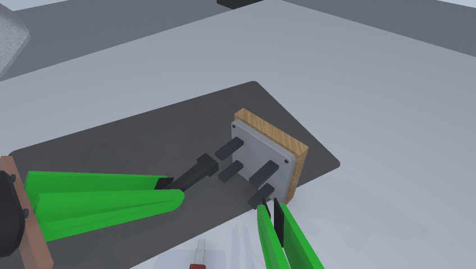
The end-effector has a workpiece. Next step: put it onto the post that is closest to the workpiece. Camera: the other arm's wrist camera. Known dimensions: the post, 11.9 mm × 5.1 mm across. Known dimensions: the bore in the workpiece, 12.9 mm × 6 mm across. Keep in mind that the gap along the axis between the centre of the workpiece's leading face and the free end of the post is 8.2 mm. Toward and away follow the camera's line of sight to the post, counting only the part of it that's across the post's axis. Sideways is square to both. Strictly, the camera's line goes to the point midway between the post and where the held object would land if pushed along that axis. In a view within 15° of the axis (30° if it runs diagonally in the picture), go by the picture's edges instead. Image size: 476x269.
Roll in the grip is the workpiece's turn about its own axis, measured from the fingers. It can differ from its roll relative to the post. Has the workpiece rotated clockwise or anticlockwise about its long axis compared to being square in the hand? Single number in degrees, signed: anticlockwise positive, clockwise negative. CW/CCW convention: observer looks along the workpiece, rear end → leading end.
-4

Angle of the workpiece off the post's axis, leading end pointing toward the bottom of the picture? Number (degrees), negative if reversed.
0

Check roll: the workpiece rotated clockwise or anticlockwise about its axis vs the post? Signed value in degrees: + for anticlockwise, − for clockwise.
0

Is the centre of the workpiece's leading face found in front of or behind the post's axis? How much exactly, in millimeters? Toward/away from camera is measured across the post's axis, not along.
Hard to tell from this view: somewhere between 9 mm in front and 3 mm behind. I'd look again from closer, or from another side.
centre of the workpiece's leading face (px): x=212, y=161
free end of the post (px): x=217, y=157
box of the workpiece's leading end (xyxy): [205, 152, 219, 170]
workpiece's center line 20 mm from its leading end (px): x=197, y=172
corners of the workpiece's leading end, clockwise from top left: x=205, y=152, x=218, y=162, x=219, y=170, x=206, y=160
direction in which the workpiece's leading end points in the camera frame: [0.70, -0.52, 0.49]
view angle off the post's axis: 67°
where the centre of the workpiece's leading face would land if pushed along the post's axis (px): x=218, y=157
